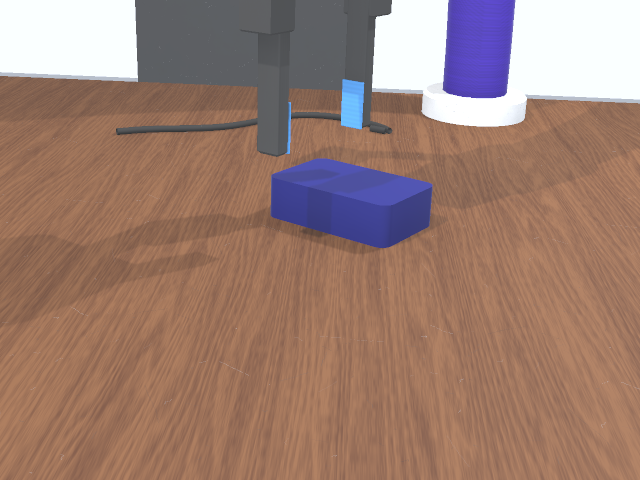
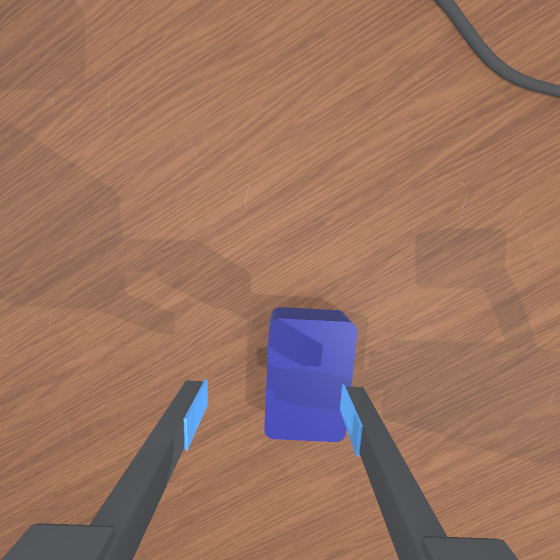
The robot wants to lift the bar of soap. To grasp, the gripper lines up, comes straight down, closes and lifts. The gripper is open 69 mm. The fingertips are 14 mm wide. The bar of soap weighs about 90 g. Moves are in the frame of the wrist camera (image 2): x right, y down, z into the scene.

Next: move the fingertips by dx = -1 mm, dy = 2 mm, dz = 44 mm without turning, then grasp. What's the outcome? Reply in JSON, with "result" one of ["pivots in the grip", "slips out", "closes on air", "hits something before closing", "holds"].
{"result": "hits something before closing"}

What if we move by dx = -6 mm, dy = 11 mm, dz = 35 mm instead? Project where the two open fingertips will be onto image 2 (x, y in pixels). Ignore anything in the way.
(214, 383) and (318, 387)

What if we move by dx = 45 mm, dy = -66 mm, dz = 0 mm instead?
(295, 264) and (428, 269)

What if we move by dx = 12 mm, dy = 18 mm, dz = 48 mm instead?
(244, 386) and (340, 389)

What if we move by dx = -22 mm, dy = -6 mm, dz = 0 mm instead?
(165, 381) and (298, 386)
